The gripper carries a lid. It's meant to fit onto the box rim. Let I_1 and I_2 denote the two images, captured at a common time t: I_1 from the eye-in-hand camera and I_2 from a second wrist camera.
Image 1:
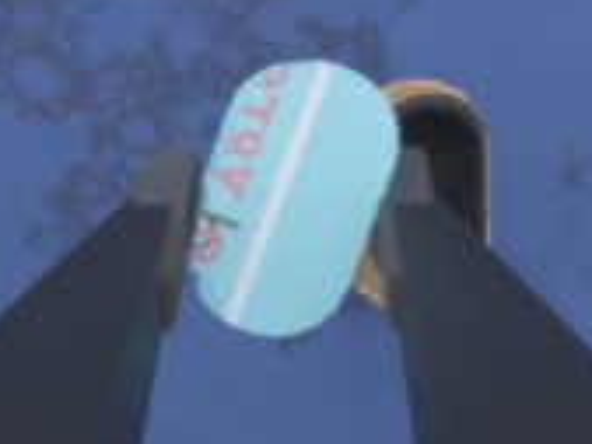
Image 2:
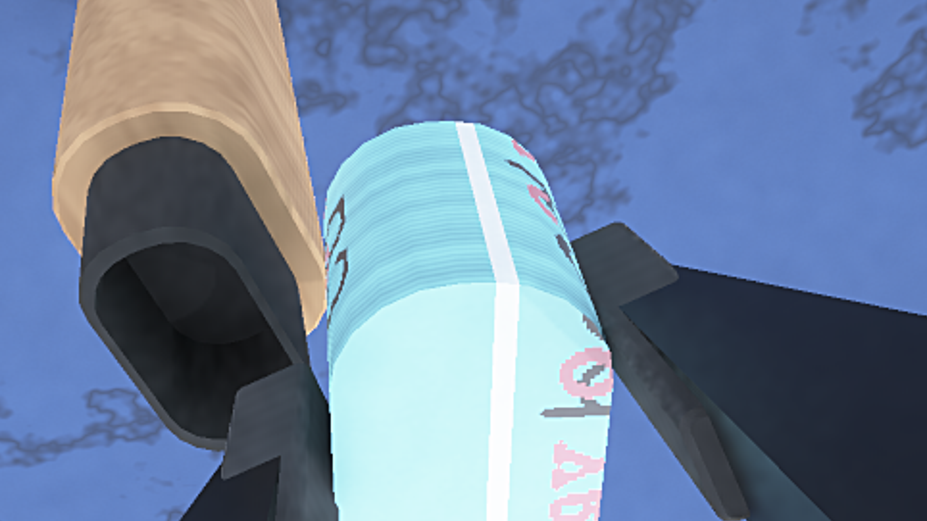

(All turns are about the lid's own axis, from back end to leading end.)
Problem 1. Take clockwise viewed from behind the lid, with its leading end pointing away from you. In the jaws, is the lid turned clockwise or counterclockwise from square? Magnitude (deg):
clockwise, 21°

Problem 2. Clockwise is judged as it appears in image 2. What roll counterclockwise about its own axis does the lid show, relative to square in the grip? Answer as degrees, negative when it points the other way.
-21

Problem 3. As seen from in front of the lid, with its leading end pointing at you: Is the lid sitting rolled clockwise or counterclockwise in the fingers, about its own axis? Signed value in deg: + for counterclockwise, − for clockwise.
21
